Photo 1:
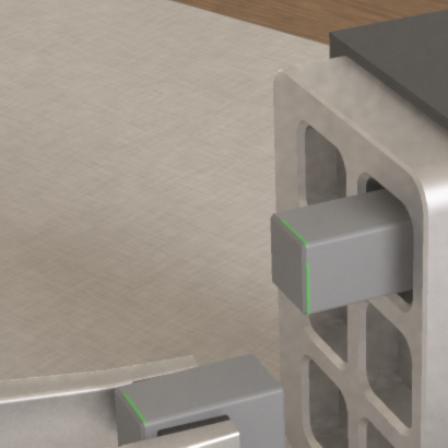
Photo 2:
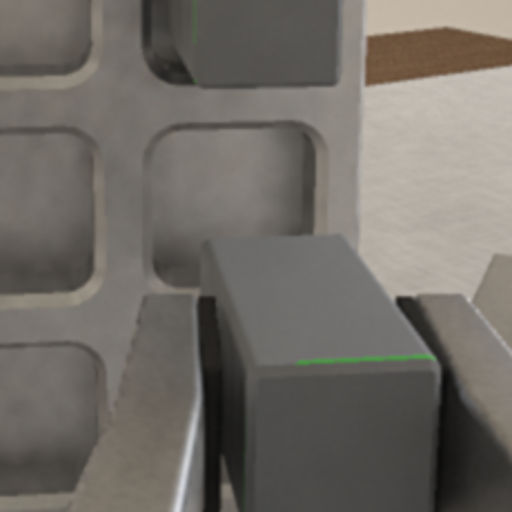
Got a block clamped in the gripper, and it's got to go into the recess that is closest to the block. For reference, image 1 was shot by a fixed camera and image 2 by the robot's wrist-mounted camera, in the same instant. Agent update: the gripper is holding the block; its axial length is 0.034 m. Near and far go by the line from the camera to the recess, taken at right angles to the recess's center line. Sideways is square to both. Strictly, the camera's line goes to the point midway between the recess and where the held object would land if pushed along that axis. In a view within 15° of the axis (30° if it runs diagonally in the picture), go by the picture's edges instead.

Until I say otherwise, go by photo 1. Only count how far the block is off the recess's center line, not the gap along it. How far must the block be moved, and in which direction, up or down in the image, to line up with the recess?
1.4 mm up
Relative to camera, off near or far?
Far
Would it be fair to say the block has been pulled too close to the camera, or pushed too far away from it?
pushed
